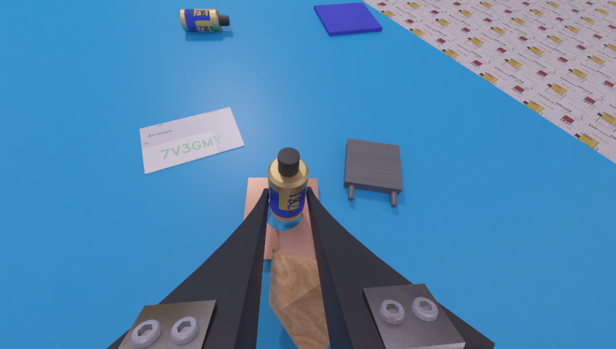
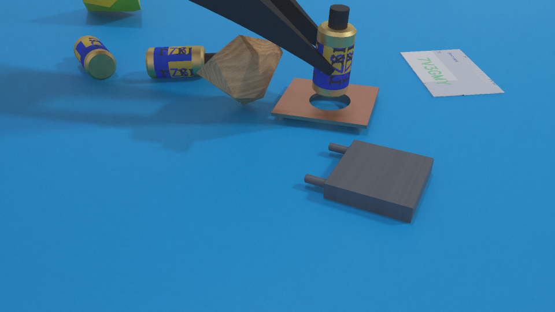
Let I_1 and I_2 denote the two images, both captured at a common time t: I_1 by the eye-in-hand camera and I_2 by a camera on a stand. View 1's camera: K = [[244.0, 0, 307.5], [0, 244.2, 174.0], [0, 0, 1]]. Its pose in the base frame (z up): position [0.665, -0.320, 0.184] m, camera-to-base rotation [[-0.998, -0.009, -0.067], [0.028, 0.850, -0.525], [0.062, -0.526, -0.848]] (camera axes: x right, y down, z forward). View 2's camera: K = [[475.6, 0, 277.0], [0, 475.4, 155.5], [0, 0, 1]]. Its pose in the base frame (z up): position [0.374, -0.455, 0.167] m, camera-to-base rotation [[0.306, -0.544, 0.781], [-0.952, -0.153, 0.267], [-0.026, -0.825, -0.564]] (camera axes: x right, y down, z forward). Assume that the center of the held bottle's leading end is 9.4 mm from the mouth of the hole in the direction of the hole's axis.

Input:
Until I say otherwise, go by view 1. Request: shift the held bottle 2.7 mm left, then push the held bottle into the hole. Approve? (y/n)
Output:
No. Tilt the held bottle's rear end 5° towards the camera, pivoting on its leading end. Then make that move, and push it straight in.

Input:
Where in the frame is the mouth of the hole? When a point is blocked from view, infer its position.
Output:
(283,212)

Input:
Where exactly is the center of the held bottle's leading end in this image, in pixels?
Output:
(287,207)

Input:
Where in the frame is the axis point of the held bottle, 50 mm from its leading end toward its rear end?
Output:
(288,164)

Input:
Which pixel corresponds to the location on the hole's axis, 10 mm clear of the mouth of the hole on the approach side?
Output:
(283,206)

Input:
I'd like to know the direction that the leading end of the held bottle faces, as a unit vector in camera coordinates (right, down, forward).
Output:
[-0.09, 0.59, 0.80]

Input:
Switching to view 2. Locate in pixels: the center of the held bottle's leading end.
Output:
(329,90)

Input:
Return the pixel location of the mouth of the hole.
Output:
(329,100)

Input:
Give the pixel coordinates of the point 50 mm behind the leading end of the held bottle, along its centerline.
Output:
(338,20)

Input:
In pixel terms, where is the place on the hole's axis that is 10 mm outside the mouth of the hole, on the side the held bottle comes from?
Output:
(330,87)

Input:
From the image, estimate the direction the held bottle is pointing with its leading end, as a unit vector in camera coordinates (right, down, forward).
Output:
[-0.04, 0.79, 0.61]

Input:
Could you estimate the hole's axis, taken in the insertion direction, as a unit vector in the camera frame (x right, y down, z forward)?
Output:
[0.03, 0.83, 0.56]

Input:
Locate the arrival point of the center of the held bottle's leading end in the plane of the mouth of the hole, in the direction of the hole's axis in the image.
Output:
(329,102)

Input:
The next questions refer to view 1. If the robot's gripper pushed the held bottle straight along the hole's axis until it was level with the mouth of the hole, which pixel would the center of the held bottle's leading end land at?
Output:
(287,212)
